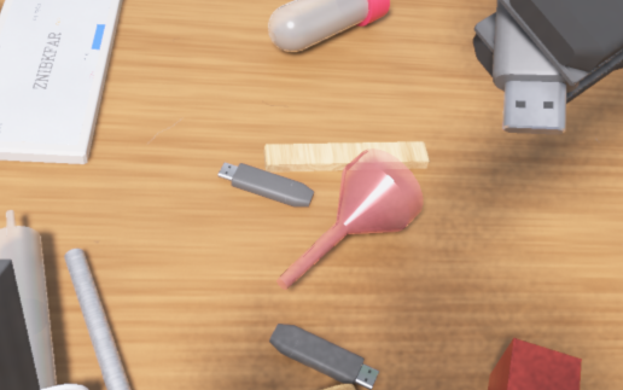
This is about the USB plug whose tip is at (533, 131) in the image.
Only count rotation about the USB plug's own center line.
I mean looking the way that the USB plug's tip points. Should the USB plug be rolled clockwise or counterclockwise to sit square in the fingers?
Counterclockwise
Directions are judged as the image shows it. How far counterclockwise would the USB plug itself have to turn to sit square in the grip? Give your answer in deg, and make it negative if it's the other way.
-19
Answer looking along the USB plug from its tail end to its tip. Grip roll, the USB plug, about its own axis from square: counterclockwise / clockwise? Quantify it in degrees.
Clockwise, 19°
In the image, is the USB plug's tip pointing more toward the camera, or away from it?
Toward
